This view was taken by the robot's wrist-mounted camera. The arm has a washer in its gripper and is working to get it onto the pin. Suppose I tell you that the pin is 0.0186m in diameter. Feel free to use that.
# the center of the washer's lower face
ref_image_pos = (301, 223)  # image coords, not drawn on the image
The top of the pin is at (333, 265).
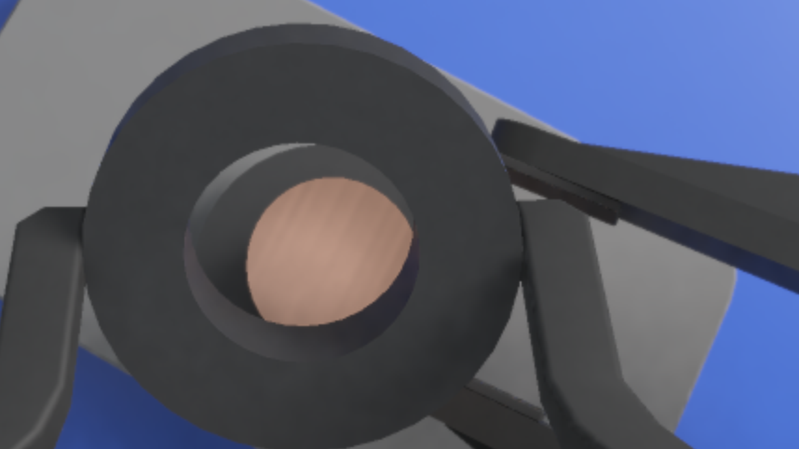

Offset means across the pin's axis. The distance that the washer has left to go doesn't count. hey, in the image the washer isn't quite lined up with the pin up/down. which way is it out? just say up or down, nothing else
up
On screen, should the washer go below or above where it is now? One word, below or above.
below
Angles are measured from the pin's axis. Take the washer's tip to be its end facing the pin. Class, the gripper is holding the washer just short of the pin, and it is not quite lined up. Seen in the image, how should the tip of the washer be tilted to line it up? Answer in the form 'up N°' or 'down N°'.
down 28°
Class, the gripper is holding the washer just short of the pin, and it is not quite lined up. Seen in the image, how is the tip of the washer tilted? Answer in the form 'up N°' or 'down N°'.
up 28°
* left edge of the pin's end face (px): (246, 265)
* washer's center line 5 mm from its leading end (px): (301, 246)
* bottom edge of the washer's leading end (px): (302, 411)
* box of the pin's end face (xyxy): [247, 178, 419, 355]
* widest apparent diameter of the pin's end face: 179 px
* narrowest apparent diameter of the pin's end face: 172 px
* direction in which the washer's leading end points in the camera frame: [0.02, -0.21, 0.98]
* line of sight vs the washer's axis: 25 degrees
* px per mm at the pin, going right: 9.3
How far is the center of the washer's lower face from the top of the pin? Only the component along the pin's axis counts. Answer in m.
Unclear from nearly end-on: roughly 0.0100 to 0.0250 m. A side view would settle it.
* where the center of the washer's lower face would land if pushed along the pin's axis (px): (301, 234)
